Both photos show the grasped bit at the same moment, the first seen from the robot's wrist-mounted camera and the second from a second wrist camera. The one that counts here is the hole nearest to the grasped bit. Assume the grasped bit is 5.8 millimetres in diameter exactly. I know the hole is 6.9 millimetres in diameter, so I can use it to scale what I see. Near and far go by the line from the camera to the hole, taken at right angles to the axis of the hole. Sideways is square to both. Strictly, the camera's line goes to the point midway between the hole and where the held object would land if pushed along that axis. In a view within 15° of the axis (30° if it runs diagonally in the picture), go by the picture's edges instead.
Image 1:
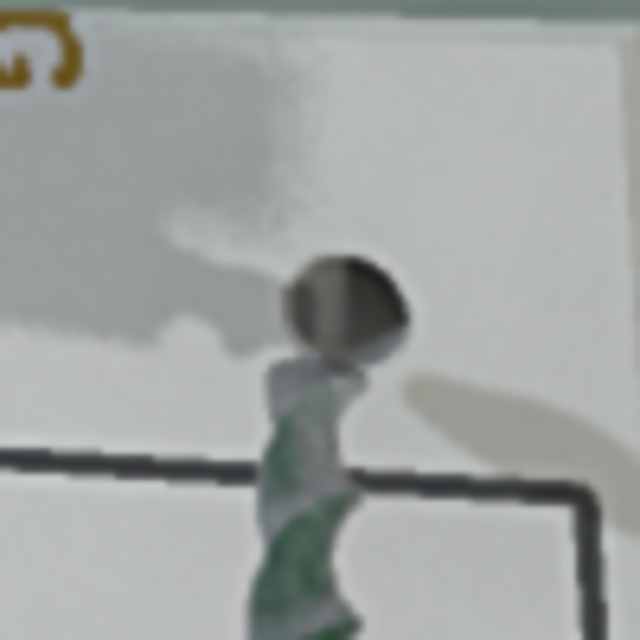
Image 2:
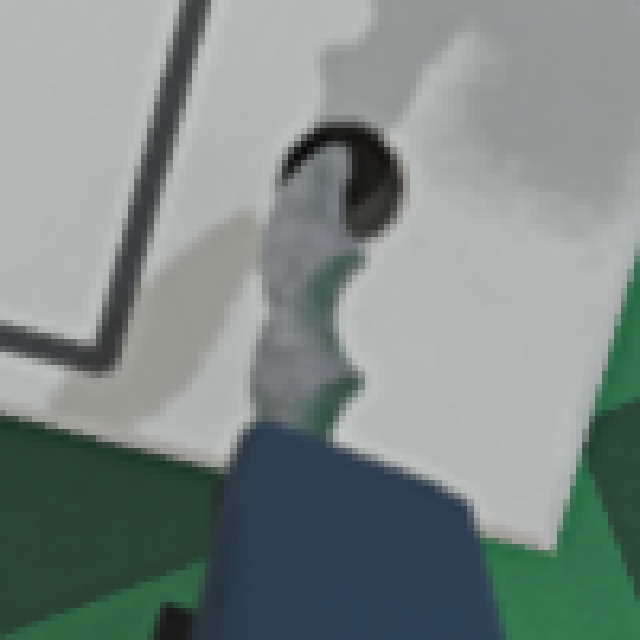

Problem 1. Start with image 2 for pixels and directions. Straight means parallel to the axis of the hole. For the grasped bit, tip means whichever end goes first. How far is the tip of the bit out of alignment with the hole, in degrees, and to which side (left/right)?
2.5 degrees, right

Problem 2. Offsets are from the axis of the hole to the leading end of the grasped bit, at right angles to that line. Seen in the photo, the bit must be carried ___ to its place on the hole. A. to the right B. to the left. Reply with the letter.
A

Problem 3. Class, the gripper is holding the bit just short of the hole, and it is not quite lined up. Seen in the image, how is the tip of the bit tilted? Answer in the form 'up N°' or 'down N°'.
up 16.8°

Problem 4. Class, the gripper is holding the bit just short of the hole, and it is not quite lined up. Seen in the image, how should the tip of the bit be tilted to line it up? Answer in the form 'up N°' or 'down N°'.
down 16.8°
